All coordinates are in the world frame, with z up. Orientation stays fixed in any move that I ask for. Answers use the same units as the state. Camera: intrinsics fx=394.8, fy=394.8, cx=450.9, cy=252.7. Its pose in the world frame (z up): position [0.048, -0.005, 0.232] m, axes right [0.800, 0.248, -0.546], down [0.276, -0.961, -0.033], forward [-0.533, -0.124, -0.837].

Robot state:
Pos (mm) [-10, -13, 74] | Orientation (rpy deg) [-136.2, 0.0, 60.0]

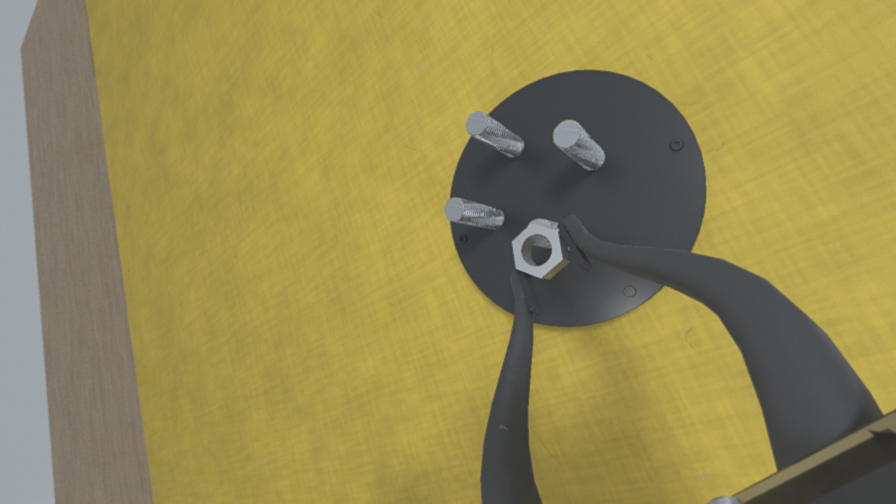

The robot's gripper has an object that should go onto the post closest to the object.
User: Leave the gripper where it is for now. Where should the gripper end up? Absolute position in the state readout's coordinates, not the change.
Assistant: [-10, -13, 74]

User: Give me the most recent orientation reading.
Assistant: [-136.2, 0.0, 60.0]

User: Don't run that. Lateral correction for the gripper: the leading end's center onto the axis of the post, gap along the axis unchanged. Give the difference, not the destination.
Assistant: [-6, 7, 0]
